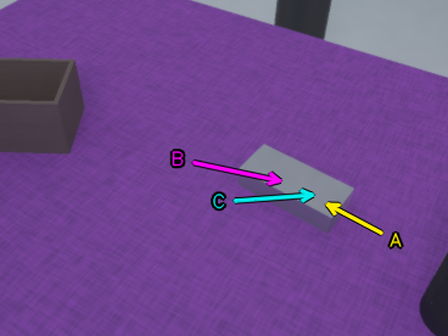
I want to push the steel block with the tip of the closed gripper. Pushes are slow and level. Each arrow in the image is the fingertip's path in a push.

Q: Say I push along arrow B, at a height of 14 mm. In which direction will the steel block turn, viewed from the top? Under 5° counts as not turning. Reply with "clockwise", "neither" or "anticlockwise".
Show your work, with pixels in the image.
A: The push goes from (194, 162) to (279, 180).
In the image, it goes mostly right.
The center of mass is at (293, 186). Projected to the push's height, it's at (294, 182).
The push's line passes through the center of mass.
Pushing right, through the center of mass, slides it with almost no turn.
Answer: neither
